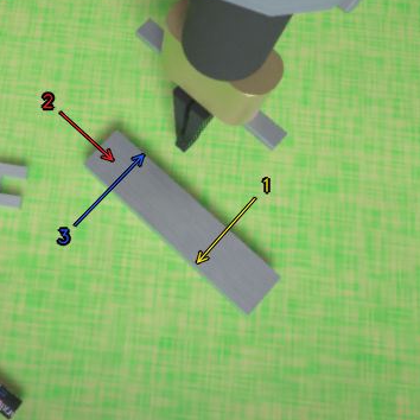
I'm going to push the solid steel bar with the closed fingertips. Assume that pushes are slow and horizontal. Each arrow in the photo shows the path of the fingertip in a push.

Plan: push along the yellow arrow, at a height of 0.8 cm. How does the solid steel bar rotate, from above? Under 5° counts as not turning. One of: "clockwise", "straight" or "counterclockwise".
clockwise
